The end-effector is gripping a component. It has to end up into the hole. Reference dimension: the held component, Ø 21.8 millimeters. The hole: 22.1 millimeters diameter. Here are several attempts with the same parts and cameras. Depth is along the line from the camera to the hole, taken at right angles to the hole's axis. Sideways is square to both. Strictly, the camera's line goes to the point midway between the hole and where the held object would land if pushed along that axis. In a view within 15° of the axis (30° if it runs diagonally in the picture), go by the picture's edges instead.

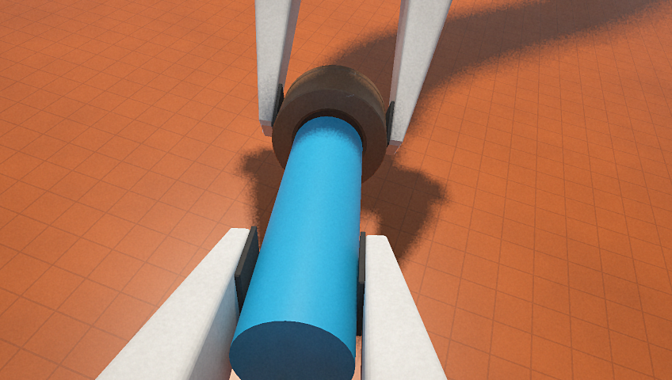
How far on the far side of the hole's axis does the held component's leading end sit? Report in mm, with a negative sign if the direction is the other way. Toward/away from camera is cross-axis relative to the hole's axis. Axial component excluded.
0.0
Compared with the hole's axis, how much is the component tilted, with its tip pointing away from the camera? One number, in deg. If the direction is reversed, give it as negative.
0.0

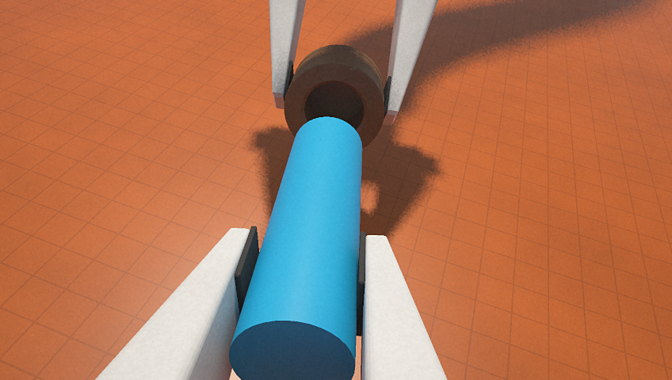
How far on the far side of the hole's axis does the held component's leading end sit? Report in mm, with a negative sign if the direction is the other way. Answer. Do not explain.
0.0
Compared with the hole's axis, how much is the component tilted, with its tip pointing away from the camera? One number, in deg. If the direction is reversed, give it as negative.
0.0

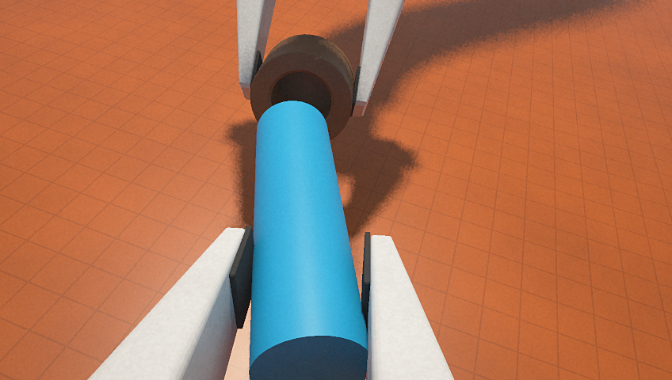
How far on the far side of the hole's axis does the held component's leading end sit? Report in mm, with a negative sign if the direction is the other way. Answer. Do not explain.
-2.2
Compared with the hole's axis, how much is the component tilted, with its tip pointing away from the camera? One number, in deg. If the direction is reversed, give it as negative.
-2.4

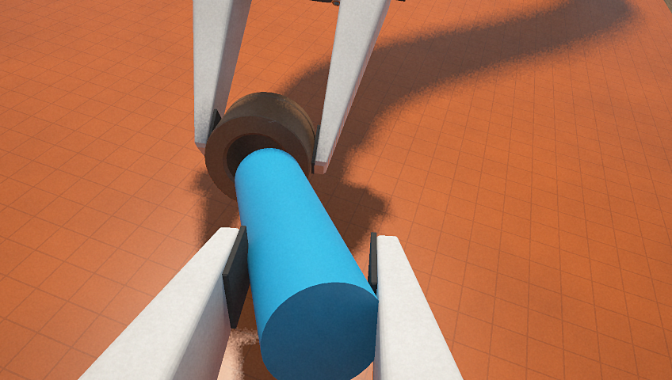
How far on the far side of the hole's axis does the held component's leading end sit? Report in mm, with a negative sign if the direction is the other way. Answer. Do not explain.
-4.4
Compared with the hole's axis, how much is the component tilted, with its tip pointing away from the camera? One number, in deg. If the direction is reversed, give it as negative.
16.9

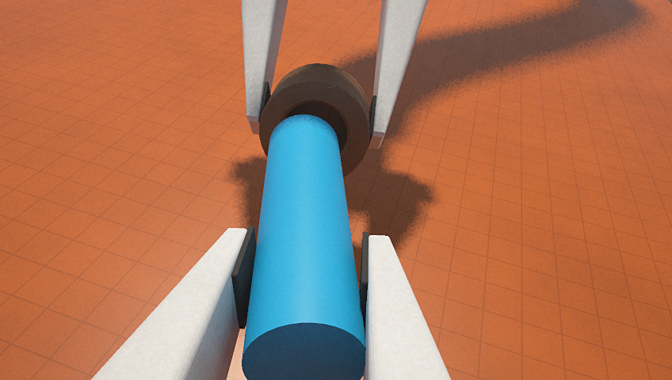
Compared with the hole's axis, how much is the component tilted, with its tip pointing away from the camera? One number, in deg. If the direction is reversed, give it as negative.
-3.5

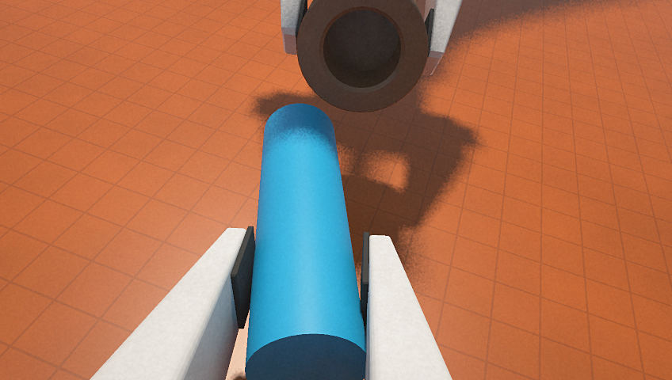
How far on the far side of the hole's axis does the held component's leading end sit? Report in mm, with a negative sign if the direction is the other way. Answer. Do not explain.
28.5
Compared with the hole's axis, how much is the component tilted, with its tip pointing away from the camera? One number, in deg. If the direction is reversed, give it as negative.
-3.5

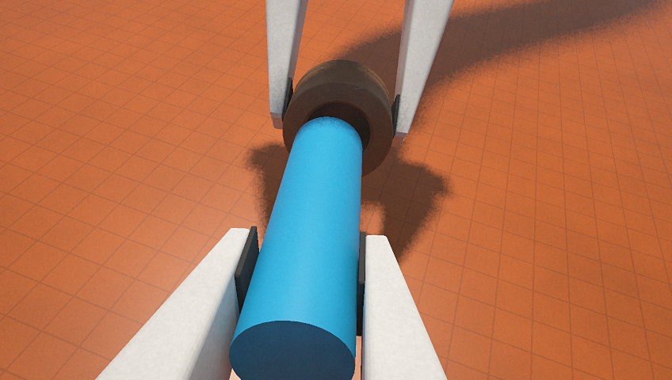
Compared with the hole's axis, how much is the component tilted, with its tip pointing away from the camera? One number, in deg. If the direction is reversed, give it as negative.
0.0

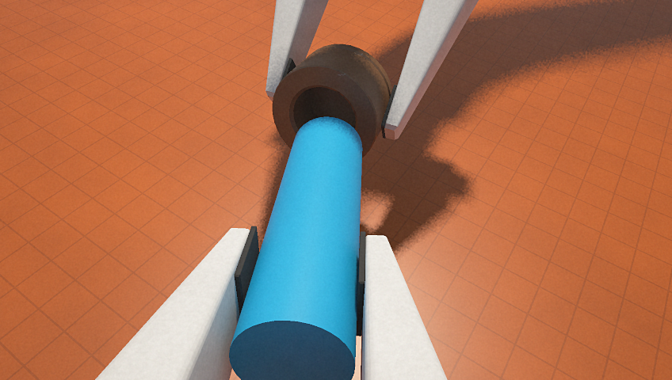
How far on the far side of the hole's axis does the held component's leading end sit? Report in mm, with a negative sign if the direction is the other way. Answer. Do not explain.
0.3
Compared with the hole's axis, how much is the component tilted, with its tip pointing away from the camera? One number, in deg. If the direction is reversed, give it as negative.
10.1
